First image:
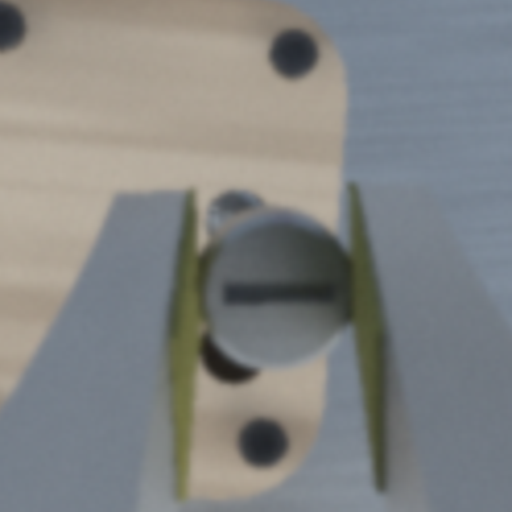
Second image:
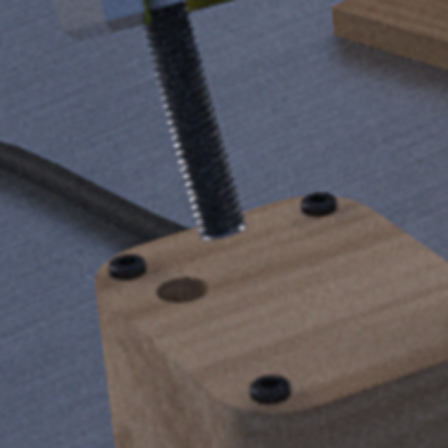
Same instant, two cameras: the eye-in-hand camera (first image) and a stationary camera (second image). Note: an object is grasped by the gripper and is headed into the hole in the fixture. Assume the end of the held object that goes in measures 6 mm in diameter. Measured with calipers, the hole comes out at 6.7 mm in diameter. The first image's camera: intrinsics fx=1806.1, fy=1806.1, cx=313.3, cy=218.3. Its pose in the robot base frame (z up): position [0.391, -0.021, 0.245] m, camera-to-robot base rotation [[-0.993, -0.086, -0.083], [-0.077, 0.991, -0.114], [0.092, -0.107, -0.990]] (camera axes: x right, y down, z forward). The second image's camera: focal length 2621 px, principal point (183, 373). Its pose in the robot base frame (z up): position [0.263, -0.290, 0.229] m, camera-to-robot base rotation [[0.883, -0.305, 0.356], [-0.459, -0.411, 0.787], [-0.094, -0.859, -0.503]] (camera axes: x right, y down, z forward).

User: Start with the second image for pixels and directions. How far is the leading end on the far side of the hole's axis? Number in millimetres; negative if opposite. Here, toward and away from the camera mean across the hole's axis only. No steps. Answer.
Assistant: -9.4
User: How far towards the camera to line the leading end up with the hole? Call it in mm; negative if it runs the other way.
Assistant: -9.4
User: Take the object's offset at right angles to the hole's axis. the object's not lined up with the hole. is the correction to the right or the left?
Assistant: to the left
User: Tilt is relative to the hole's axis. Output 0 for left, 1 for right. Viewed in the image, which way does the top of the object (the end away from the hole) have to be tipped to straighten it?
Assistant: 1
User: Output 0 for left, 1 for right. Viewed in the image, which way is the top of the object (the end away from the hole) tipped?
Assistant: 0
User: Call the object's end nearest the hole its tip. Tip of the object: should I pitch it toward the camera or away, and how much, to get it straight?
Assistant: Away, 11.9°
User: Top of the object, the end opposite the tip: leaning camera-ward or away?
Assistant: Away
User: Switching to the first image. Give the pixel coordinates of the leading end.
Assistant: (237, 221)
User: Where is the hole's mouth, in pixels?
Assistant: (234, 349)
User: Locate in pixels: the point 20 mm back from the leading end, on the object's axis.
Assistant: (259, 260)
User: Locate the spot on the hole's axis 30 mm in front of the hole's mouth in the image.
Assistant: (252, 336)
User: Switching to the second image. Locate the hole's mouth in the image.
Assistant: (182, 290)
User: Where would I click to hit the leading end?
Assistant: (223, 232)
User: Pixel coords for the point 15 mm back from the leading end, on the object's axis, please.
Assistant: (191, 113)
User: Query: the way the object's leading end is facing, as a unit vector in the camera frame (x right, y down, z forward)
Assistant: [0.26, 0.92, 0.31]
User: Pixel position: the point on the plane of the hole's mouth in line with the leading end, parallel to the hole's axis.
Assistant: (232, 321)
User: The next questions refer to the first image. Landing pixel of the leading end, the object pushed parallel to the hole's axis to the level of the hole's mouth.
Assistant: (230, 234)
